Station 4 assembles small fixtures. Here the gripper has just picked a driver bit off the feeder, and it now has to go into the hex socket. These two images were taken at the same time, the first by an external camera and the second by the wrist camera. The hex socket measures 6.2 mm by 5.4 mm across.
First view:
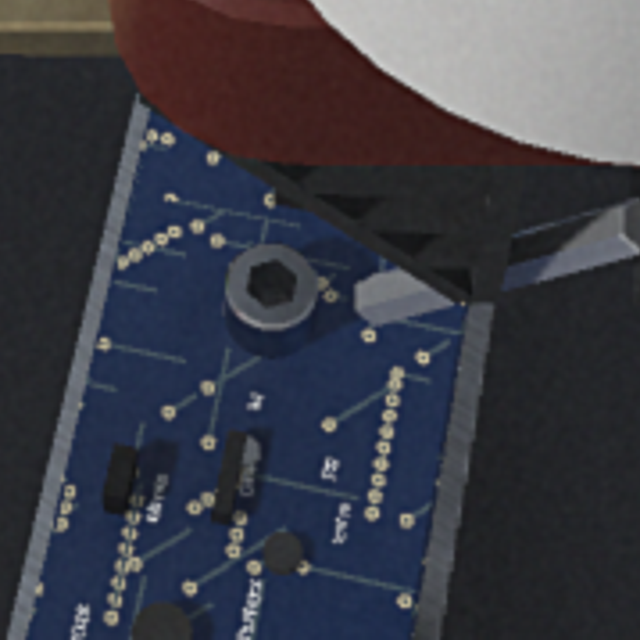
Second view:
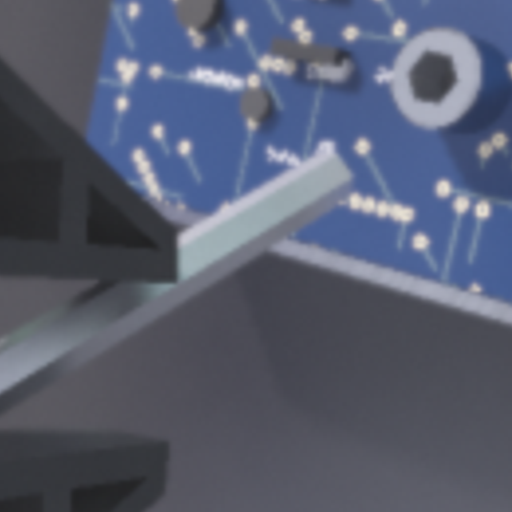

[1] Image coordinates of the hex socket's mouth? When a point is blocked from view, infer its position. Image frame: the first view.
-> (271, 283)
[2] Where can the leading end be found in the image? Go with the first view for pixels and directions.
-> (373, 301)
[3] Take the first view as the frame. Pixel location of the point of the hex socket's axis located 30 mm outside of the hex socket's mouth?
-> (276, 154)
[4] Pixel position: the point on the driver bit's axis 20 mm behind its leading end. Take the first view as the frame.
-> (473, 272)
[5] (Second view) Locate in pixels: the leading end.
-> (336, 174)
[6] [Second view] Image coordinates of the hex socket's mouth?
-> (432, 76)
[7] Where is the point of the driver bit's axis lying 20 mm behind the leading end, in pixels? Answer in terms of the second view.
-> (191, 262)
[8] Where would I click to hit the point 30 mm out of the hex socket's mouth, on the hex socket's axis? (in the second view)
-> (261, 28)
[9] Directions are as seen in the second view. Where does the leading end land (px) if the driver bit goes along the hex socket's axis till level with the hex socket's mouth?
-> (378, 180)
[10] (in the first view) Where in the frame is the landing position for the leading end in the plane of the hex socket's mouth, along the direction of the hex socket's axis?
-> (370, 334)
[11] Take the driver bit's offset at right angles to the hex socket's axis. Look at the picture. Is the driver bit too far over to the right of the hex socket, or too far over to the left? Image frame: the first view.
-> right
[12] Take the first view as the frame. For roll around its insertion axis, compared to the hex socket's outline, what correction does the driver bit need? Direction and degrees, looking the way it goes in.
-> Clockwise 12°
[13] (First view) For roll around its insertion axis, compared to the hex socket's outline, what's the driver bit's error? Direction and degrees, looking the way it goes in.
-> Counterclockwise 12°
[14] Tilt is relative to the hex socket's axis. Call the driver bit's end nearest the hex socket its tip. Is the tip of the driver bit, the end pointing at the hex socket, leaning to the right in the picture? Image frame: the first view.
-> No
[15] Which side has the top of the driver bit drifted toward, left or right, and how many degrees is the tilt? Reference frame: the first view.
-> Right, 30°
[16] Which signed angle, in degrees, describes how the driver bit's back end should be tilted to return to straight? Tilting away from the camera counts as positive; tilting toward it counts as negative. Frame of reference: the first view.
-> +13°
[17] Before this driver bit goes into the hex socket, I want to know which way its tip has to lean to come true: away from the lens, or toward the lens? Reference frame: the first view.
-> Toward the lens
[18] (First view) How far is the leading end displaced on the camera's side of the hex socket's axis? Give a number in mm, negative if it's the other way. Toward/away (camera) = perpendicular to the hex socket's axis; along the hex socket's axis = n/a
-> 5.0
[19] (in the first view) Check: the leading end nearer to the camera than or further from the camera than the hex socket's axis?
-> nearer
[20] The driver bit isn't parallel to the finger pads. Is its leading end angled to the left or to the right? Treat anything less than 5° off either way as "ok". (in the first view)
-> left
